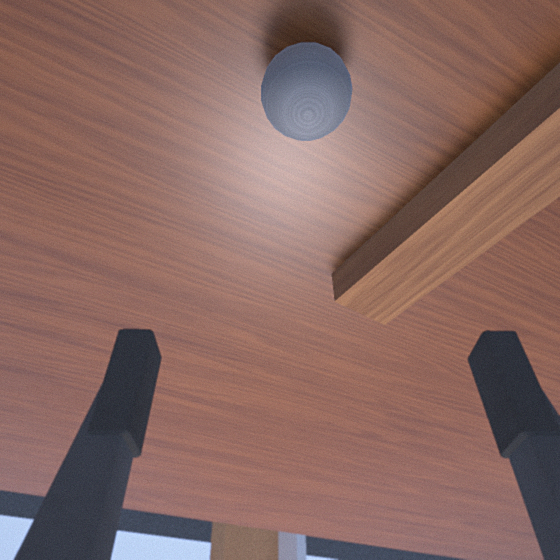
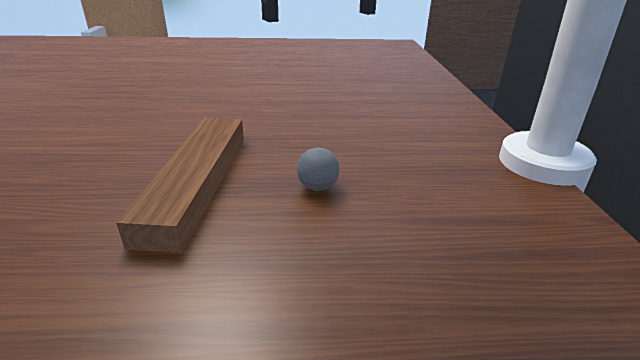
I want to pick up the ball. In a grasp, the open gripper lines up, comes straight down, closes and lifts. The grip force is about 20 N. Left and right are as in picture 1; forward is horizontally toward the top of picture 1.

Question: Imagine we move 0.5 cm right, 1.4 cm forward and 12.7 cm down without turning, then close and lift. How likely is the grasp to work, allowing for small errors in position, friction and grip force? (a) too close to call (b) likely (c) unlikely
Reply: a

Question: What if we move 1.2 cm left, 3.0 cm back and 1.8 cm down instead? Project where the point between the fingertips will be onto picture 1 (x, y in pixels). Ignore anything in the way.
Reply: (271, 353)

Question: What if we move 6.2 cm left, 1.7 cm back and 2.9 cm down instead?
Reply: (113, 300)

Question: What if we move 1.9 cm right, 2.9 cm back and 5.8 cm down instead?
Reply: (353, 264)

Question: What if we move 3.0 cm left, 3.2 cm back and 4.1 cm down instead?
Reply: (222, 303)
